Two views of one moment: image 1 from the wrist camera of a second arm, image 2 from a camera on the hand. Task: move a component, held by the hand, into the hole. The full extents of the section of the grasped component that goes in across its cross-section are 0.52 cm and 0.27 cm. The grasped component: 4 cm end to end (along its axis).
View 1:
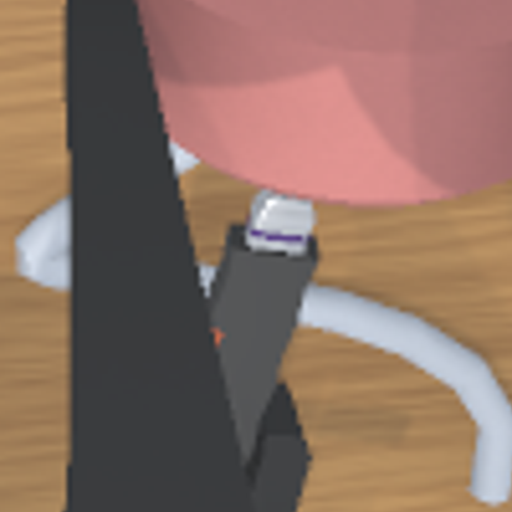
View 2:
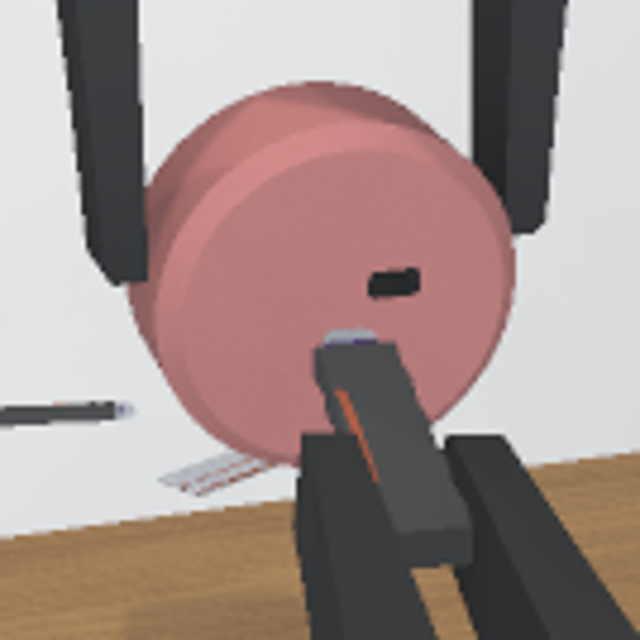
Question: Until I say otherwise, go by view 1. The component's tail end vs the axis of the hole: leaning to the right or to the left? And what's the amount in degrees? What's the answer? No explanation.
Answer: left, 9°

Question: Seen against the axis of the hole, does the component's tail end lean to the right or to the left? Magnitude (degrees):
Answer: left, 9°

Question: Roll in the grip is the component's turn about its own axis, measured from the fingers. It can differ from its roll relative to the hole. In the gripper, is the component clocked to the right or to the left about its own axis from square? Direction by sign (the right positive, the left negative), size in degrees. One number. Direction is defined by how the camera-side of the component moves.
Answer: -6

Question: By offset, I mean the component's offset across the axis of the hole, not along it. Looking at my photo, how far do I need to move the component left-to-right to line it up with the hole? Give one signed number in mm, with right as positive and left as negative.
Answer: +8 mm
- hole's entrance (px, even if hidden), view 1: (406, 95)
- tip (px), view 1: (289, 193)
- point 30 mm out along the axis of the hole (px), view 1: (363, 364)
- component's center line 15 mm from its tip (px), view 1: (247, 322)
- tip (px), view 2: (346, 337)
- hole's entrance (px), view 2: (394, 283)
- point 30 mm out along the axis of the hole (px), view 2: (507, 409)
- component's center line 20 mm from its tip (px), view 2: (382, 432)
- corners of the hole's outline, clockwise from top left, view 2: (368, 273), (421, 266), (420, 294), (368, 300)
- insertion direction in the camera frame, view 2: [-0.15, -0.45, 0.88]
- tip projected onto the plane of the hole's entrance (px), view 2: (313, 296)
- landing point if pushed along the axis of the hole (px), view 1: (302, 93)

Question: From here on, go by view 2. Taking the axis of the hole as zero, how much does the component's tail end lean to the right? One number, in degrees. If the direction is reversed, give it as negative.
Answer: -9

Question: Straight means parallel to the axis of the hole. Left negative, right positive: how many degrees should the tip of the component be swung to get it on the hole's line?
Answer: -9°
